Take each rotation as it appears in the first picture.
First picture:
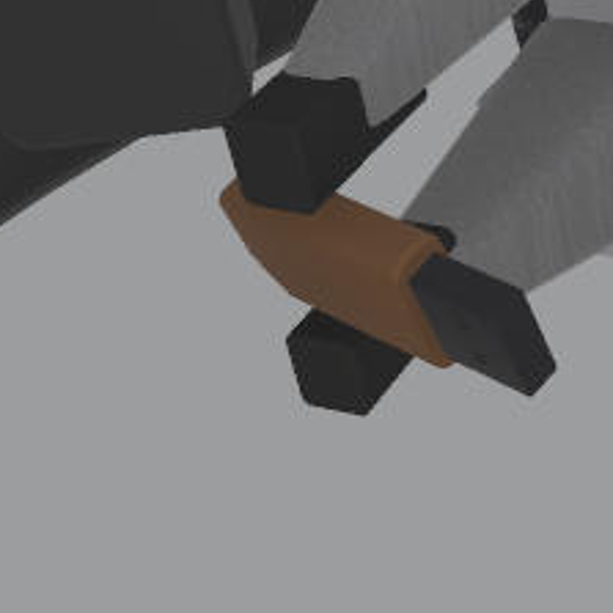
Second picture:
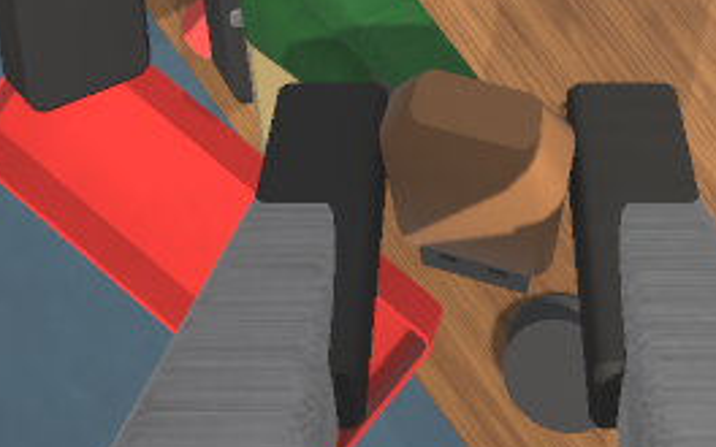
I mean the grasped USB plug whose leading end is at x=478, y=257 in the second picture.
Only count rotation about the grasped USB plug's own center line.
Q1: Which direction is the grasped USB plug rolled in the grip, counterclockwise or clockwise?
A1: counterclockwise
